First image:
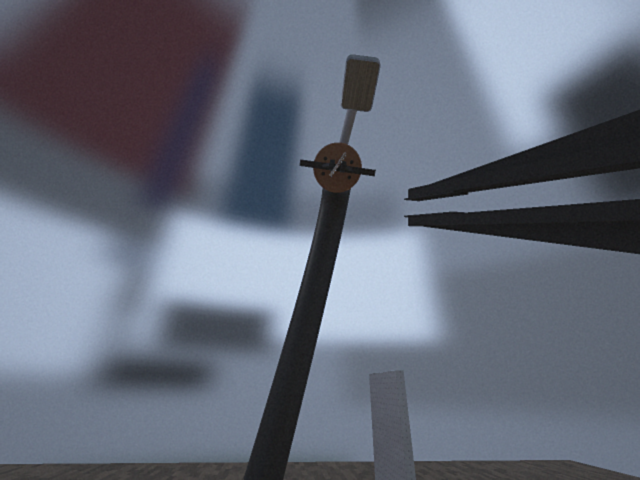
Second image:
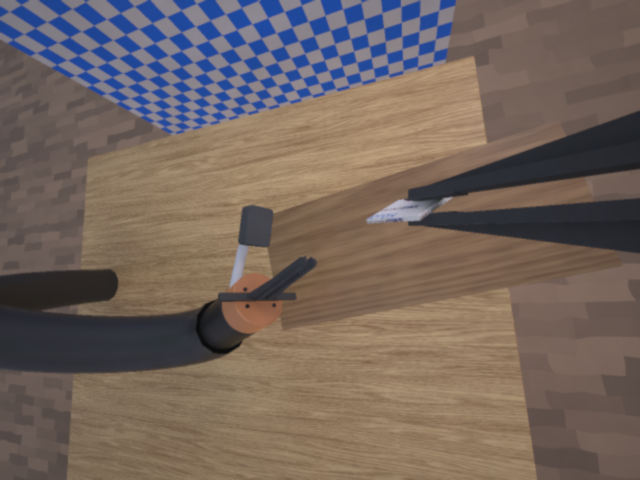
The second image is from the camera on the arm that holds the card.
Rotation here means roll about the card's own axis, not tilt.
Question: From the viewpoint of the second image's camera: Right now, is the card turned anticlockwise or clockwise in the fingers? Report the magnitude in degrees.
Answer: 27° anticlockwise
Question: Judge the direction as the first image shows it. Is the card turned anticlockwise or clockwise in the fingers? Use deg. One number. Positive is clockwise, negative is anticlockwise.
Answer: 27
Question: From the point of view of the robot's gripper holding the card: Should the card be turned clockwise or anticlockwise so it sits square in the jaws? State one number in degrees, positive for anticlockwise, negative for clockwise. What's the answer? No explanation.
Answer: -27
